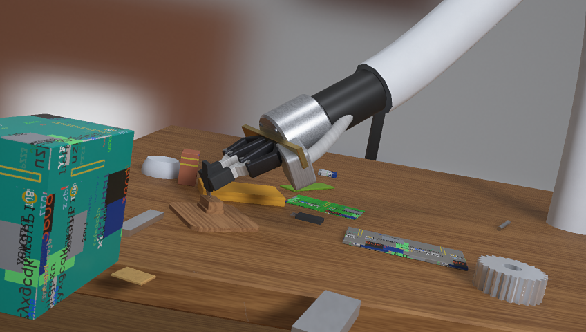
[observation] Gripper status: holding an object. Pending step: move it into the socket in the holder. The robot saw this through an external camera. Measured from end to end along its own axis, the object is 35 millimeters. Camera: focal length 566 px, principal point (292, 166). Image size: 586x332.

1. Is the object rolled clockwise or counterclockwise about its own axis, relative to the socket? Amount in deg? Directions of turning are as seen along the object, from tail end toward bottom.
Unclear from this view: probably between 21° clockwise and 18° counterclockwise. A closer look or another angle would help.
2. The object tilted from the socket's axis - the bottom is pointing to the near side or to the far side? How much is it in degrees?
far side, 9°
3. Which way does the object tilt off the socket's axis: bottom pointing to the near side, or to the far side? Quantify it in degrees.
far side, 9°
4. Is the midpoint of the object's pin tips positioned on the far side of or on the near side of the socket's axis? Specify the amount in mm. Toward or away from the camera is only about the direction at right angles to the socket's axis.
Unclear from this view: probably between 2.0 mm to the far side and 19.0 mm to the far side. I'd look again from closer, or from another side.
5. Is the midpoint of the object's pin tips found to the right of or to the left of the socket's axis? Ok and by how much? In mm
left, 3.4 mm
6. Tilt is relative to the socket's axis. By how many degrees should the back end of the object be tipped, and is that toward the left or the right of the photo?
11°, toward the right.
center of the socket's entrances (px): (211, 198)
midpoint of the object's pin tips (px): (208, 195)
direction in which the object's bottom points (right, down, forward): [0.01, 0.94, 0.33]
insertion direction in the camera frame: [-0.17, 0.97, 0.17]
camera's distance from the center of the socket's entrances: 56.0 cm
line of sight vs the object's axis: 68°
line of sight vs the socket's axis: 76°
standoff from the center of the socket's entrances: 0.6 mm
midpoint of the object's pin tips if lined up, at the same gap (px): (211, 197)
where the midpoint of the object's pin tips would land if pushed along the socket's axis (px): (208, 196)
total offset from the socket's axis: 8.3 mm
